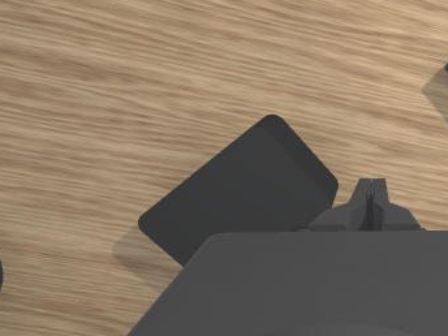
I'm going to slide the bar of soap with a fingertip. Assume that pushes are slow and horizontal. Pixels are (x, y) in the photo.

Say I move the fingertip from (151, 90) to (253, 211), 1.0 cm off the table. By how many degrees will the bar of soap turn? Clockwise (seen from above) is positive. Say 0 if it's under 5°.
0
